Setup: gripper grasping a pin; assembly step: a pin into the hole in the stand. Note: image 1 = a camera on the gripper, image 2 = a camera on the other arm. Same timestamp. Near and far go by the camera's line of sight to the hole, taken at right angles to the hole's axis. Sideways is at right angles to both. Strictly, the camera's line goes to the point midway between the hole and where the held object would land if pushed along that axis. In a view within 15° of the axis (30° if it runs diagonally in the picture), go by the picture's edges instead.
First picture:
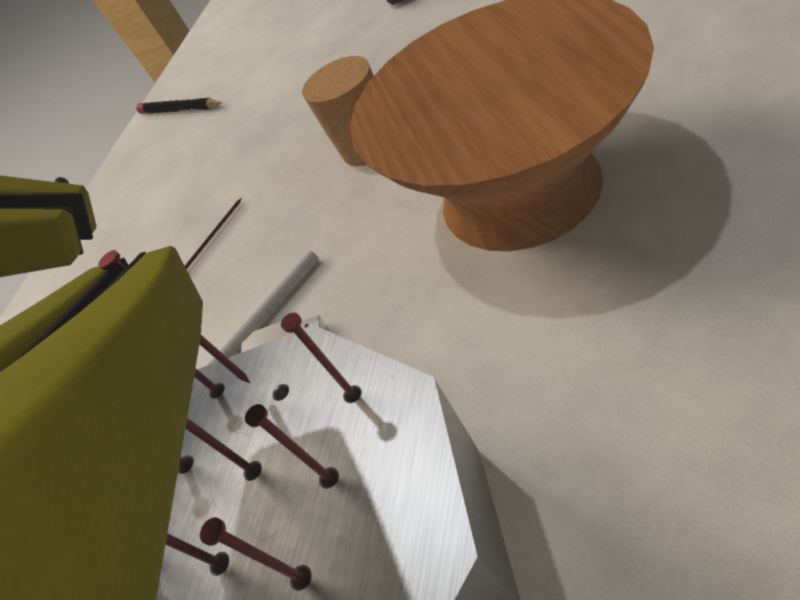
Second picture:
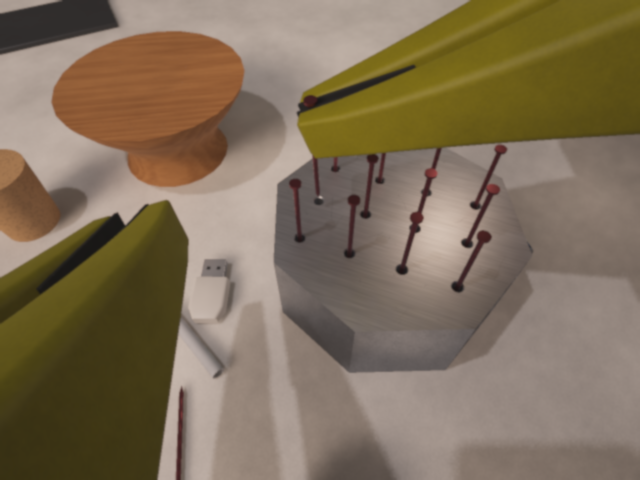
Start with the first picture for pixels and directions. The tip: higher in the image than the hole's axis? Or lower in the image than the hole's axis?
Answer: Lower
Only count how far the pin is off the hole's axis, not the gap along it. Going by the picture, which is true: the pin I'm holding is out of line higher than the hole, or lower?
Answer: lower
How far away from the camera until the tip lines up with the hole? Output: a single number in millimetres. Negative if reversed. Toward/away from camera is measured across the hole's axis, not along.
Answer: -3
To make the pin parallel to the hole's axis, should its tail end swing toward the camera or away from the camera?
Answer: Toward
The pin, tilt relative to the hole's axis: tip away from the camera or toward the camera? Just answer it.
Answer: Toward
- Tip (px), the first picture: (249, 382)
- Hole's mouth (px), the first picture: (280, 392)
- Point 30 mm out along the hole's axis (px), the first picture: (219, 333)
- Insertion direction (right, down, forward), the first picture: [0.35, 0.59, 0.73]
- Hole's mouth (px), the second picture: (318, 200)
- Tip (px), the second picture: (318, 196)
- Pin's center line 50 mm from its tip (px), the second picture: (310, 103)
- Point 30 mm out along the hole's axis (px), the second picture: (317, 151)
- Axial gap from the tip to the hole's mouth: 8 mm
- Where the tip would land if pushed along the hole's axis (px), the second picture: (318, 208)
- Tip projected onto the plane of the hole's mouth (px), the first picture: (265, 397)
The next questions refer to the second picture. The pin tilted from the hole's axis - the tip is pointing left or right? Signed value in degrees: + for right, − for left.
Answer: 2
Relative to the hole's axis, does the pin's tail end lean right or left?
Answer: Left
